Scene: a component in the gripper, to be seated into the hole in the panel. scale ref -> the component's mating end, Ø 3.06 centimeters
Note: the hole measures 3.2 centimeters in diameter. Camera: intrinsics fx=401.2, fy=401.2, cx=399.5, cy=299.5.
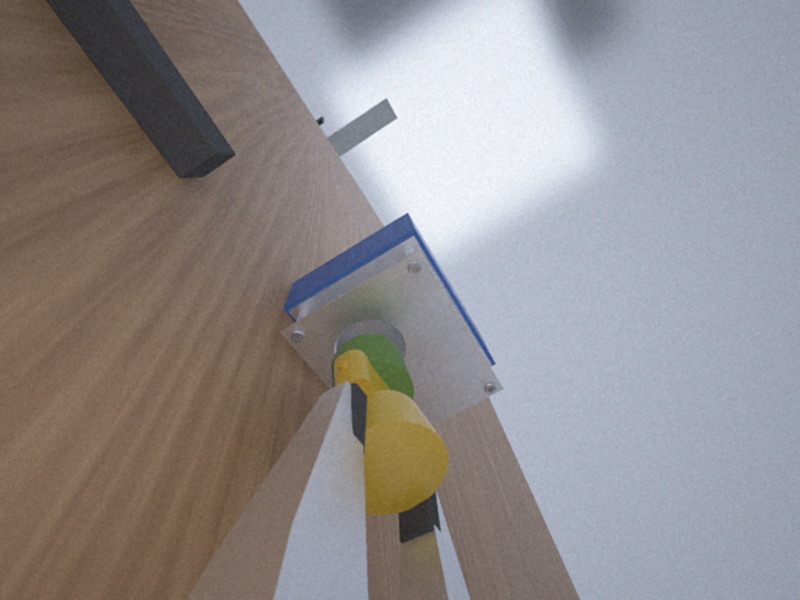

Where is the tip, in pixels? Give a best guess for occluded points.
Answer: (367, 363)

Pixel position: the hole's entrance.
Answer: (370, 350)

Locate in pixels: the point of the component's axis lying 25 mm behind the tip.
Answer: (374, 397)

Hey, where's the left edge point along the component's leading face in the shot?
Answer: (333, 366)

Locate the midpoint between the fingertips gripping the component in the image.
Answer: (383, 439)

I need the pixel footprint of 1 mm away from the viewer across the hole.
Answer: 1.8

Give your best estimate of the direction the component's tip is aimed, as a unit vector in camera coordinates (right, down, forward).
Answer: [-0.19, -0.36, 0.91]

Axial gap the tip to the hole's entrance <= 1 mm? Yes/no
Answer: No

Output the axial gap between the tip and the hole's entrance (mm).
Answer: 14

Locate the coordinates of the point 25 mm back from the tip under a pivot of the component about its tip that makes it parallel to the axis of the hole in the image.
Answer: (367, 401)

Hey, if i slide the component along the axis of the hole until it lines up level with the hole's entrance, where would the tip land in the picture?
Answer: (367, 346)

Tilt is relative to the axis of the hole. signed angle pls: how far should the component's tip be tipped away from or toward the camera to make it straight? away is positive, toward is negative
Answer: -4°

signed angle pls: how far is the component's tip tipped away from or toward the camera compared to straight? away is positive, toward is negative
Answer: +4°

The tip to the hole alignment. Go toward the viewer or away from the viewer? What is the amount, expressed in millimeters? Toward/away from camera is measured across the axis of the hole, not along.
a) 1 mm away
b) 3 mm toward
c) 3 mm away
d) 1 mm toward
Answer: c

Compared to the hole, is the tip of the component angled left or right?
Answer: Left.

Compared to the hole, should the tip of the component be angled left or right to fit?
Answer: Right.
